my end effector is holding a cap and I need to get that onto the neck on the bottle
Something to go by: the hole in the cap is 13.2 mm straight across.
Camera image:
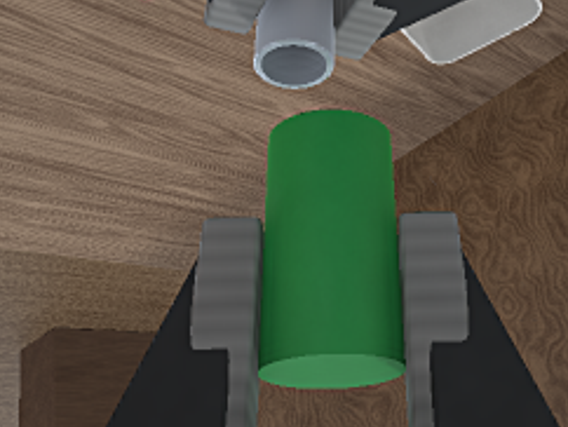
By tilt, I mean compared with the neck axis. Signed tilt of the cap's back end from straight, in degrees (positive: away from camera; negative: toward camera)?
+5°

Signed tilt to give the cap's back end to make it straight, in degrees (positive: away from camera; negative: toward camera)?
-5°

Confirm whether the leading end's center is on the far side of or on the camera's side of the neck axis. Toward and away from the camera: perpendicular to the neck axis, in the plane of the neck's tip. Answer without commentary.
Far side

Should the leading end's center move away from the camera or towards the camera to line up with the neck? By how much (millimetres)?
Towards, 2.7 mm

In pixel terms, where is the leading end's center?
(329, 138)

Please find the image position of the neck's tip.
(293, 65)

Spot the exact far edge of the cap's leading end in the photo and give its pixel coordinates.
(328, 165)

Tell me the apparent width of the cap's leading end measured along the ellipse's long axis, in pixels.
122 px

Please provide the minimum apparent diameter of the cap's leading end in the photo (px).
57 px

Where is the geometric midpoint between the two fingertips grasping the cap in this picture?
(331, 234)

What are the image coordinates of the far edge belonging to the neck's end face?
(294, 89)

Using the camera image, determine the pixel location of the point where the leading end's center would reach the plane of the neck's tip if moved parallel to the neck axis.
(329, 76)
